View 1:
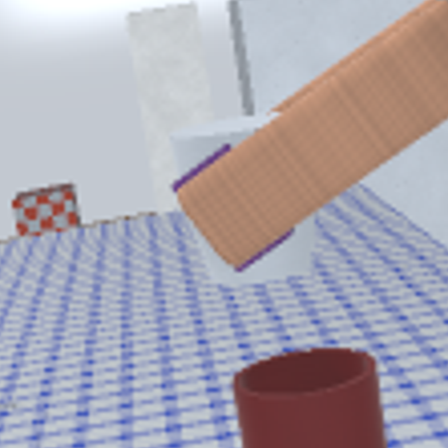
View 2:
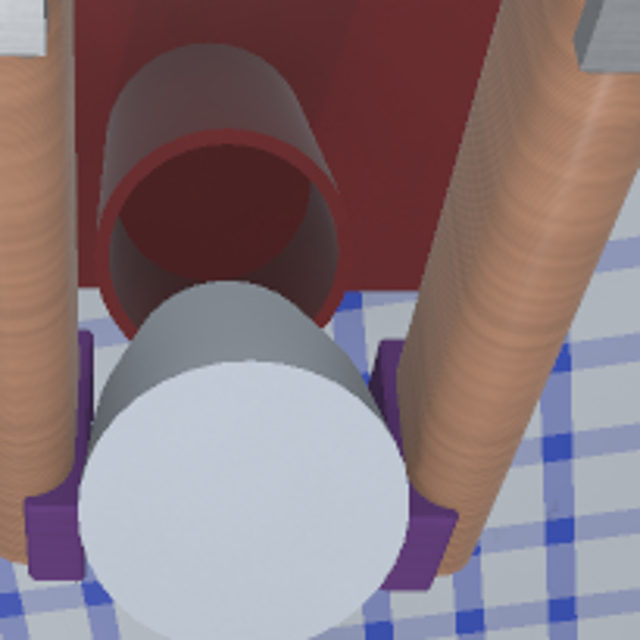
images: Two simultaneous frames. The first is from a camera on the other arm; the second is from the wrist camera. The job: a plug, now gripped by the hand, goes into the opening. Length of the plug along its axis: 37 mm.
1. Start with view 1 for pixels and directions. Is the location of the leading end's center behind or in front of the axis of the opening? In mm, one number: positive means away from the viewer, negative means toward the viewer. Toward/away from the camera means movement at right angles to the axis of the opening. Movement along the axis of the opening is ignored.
1.5

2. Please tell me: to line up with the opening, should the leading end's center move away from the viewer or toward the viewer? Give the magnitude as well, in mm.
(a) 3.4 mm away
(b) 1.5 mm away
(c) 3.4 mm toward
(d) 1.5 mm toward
d

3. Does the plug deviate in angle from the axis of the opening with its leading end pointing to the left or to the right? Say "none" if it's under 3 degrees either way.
none

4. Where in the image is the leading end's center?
(262, 271)

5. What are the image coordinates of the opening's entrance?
(303, 371)

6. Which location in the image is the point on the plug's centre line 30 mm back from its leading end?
(244, 153)

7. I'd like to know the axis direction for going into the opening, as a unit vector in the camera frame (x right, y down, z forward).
[0.13, 0.93, 0.35]

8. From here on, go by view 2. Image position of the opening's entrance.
(223, 258)

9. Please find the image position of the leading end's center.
(225, 374)

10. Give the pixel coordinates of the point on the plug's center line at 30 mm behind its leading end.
(238, 481)

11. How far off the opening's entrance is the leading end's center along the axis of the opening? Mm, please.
27.3 mm

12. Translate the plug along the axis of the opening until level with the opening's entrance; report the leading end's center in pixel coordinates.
(215, 301)

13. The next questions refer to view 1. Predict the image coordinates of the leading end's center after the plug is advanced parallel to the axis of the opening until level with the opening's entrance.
(278, 373)
